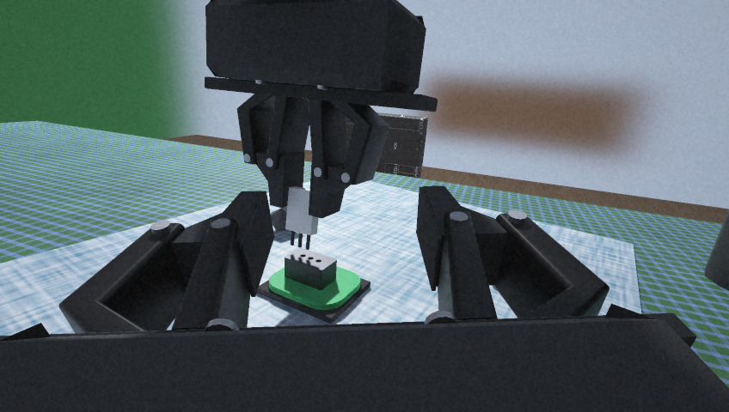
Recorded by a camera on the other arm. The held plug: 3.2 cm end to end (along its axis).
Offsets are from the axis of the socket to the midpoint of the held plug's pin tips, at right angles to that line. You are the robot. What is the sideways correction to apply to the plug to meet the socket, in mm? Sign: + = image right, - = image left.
+5.9 mm
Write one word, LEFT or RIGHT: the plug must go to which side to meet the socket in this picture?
RIGHT
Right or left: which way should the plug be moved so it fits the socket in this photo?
right
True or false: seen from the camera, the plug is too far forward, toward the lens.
False
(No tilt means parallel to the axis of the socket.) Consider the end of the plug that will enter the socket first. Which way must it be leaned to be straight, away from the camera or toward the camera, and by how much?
Away from the camera, 9°
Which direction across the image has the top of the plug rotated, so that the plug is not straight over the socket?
Right
